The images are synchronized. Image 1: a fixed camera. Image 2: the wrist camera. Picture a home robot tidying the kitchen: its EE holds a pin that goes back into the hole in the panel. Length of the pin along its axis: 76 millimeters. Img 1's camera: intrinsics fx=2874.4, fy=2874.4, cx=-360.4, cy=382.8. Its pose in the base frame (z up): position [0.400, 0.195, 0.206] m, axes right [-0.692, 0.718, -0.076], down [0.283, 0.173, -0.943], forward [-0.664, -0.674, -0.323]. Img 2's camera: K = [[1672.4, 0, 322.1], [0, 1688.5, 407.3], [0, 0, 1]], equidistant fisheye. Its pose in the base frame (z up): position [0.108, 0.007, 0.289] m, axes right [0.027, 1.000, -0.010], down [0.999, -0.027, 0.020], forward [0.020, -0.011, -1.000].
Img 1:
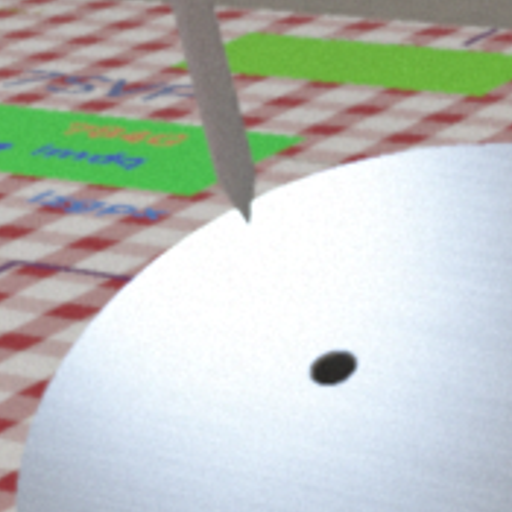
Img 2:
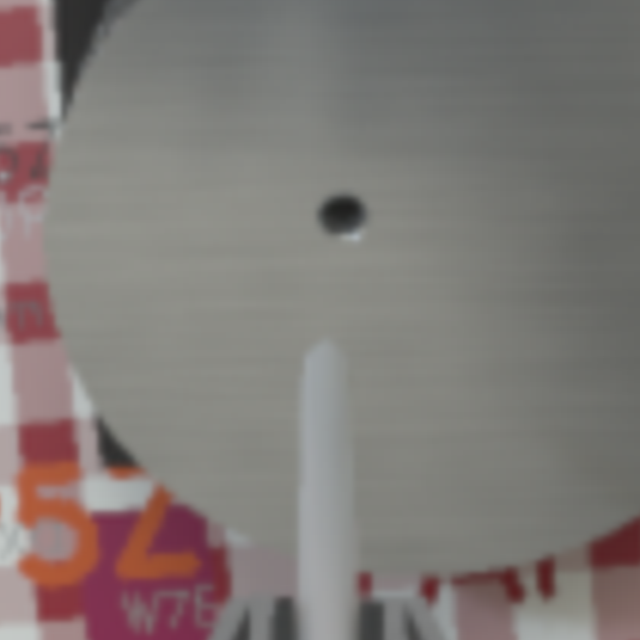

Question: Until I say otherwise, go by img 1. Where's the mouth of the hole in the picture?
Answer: (333, 367)

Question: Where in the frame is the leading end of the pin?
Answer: (248, 223)

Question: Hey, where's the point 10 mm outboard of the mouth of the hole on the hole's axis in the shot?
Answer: (312, 315)

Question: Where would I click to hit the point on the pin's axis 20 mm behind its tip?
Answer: (214, 89)

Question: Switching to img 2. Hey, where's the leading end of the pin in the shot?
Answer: (325, 342)

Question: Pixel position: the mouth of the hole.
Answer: (342, 217)

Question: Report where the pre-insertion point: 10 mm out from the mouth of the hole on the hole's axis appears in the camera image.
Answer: (344, 253)

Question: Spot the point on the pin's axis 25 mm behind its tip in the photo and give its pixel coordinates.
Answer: (326, 432)

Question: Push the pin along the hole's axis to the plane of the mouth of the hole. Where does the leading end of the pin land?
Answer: (324, 231)

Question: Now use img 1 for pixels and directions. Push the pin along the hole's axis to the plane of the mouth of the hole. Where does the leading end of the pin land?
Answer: (310, 374)

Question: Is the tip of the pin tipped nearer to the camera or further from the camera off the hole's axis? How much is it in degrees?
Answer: nearer, 7 deg

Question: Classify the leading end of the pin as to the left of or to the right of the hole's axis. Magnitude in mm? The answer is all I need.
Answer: left, 3.0 mm

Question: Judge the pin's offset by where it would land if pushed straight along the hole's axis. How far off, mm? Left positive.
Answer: 3.0 mm

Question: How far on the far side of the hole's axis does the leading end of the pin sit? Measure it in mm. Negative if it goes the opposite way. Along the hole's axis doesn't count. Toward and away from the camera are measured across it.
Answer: 0.3

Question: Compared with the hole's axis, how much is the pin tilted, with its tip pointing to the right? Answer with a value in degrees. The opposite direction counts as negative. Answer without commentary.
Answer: -6

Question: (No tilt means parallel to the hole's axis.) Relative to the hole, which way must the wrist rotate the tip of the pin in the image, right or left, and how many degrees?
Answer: Right, 6 degrees
